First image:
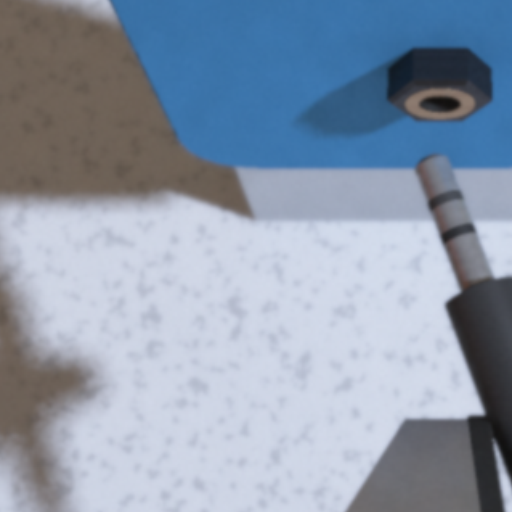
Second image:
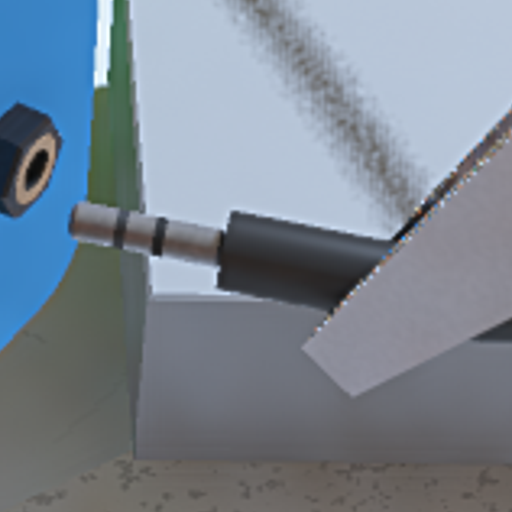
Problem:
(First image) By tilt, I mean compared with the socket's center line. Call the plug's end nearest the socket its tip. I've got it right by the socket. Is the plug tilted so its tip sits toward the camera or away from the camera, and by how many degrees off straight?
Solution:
Tip toward the camera, 2°

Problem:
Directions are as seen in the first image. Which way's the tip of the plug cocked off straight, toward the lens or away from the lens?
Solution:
Toward

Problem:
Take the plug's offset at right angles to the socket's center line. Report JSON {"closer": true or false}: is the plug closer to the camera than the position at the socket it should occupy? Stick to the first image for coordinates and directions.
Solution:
{"closer": false}

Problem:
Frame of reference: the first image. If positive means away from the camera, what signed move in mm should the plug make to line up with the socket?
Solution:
-3 mm

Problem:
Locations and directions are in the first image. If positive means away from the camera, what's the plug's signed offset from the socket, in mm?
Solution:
+3 mm

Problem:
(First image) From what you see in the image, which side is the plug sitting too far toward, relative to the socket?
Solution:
The left

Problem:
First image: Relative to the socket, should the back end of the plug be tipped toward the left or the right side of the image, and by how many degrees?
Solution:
Toward the left side, 20 degrees
